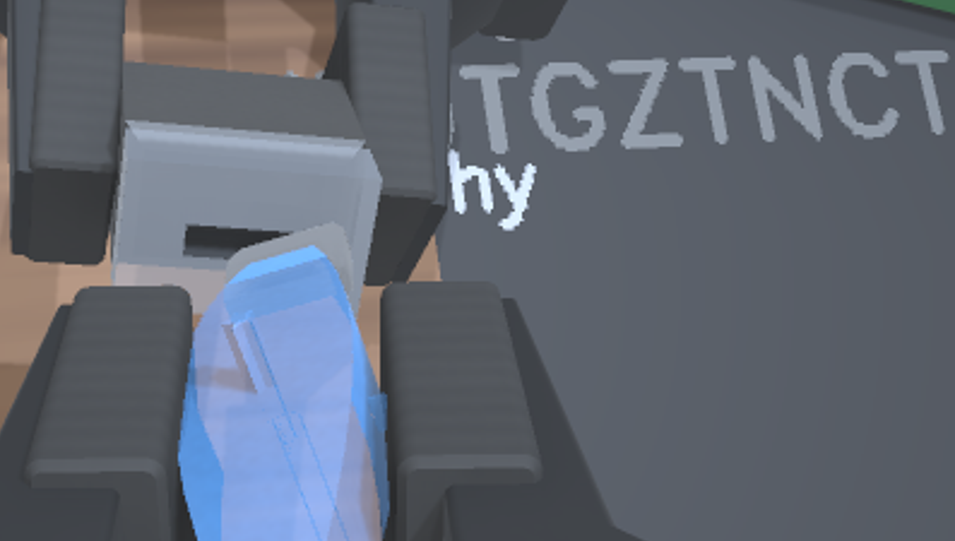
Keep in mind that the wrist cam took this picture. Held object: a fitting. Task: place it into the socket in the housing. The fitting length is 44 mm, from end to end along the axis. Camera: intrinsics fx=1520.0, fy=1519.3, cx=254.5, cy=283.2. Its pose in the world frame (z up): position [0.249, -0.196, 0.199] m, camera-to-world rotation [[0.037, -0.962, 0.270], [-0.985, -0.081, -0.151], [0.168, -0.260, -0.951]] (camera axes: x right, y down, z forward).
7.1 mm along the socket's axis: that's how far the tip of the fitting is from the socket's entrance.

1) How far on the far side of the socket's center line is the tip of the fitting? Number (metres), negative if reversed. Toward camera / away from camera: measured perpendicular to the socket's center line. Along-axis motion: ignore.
-0.003

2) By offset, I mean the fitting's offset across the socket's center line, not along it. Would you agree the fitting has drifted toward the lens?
Yes

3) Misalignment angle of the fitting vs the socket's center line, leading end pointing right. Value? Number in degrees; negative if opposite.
7

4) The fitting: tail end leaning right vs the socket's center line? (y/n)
no

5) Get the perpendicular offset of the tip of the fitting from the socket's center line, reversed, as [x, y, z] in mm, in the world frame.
[-2.8, 2.2, -2.6]

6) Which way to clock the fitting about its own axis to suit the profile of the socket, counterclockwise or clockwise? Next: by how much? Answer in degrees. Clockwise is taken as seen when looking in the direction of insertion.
clockwise, 26°

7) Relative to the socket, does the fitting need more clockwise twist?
Yes.

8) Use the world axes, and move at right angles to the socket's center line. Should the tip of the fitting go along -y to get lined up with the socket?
no

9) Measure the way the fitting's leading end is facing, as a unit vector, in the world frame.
[0.68, -0.13, -0.72]

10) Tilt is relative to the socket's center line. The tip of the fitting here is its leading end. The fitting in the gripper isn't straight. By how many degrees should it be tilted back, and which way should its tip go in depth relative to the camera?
3°, tip toward the camera

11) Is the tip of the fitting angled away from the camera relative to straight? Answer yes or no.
yes

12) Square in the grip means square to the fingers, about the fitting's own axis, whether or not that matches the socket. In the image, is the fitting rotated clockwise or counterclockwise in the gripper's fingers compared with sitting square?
counterclockwise

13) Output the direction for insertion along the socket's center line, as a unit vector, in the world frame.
[0.69, 0.00, -0.73]
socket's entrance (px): (245, 244)
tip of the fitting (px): (289, 244)
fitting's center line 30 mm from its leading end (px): (284, 468)
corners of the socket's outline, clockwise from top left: (186, 224), (308, 233), (303, 264), (182, 255)
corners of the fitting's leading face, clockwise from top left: (240, 248), (331, 222), (337, 240), (247, 266)
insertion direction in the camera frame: [-0.10, -0.47, 0.88]
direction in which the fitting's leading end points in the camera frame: [0.03, -0.46, 0.89]
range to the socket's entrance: 12.3 cm
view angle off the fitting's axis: 26°
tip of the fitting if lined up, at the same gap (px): (253, 286)
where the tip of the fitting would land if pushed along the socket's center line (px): (278, 204)
